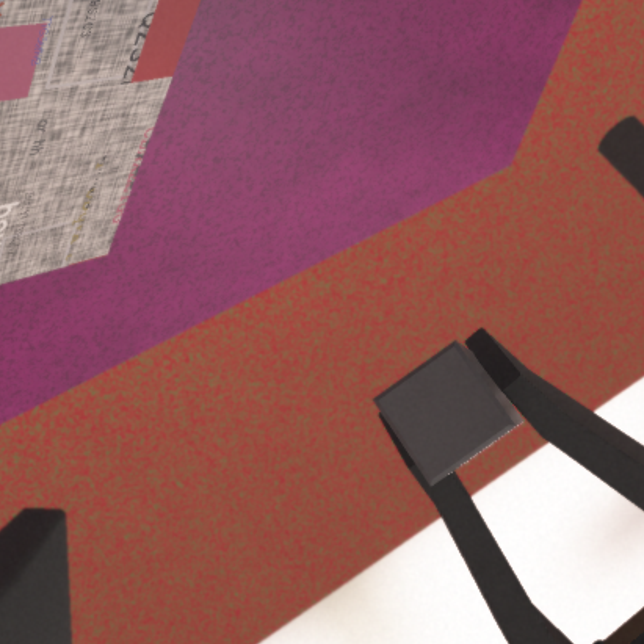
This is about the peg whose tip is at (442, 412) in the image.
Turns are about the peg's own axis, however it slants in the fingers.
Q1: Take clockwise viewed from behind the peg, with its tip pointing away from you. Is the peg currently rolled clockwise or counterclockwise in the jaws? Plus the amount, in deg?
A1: Counterclockwise, 4°
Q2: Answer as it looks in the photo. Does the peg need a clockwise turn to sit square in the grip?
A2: No
